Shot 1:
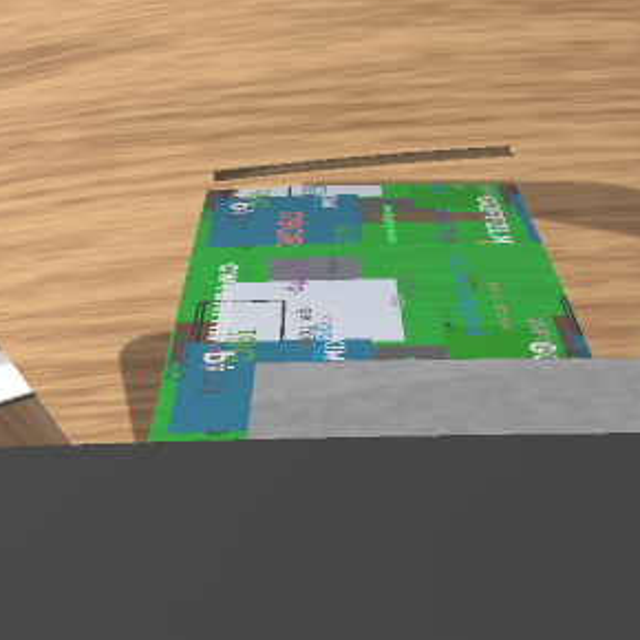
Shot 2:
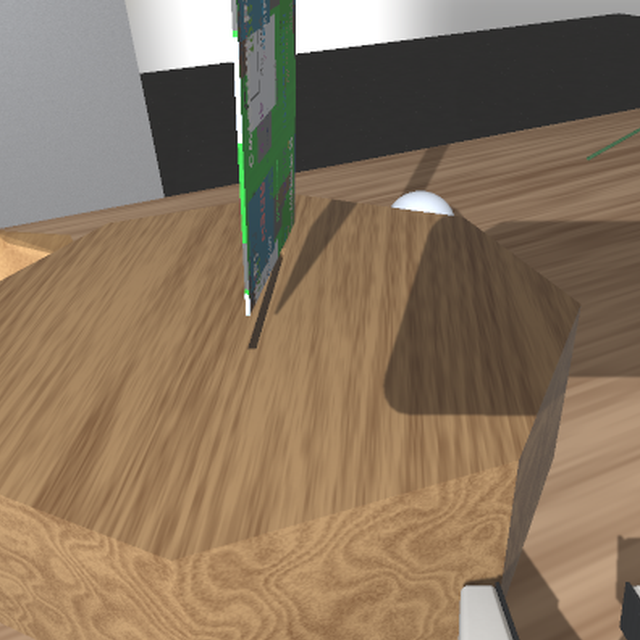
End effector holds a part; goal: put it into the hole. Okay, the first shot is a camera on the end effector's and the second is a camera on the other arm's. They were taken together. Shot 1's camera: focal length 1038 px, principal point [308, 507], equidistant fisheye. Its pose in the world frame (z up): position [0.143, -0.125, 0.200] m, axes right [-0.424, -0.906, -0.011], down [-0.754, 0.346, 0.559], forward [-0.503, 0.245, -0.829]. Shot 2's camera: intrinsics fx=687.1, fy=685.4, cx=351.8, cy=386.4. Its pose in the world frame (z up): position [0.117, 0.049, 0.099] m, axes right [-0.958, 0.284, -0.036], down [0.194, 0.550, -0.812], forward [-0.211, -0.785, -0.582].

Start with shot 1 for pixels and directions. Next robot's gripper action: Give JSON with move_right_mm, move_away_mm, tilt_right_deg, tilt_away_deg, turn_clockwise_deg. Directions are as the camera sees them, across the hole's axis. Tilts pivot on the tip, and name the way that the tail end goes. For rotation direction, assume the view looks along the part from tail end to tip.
{"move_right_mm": 1.1, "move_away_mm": -2.2, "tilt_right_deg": 0, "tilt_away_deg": -5, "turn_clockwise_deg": -4}
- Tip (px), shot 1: [361, 187]
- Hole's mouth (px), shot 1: [364, 161]
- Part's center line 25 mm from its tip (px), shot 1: [368, 245]
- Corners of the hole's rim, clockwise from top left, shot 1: [214, 171], [512, 145], [513, 156], [216, 181]
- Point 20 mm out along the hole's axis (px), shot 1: [369, 192]
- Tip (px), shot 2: [273, 263]
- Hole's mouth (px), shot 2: [269, 292]
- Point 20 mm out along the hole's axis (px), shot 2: [260, 219]
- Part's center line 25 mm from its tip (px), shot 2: [271, 164]
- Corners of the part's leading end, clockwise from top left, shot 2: [291, 224], [294, 224], [251, 313], [247, 312]
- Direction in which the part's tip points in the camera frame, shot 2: [-0.05, 0.81, 0.59]
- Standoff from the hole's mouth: 8.8 mm
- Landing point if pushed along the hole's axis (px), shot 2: [277, 294]
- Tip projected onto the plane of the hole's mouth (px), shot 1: [359, 173]
